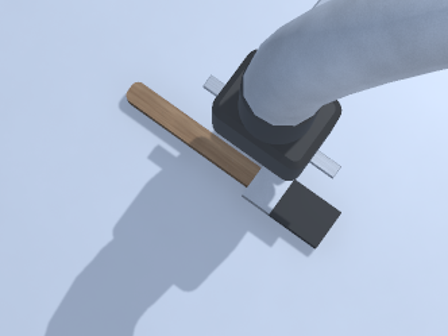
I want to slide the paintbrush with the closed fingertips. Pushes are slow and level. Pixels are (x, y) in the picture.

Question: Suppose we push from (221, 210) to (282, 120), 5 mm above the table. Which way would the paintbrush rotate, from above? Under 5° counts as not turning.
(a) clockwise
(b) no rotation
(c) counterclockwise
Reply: c
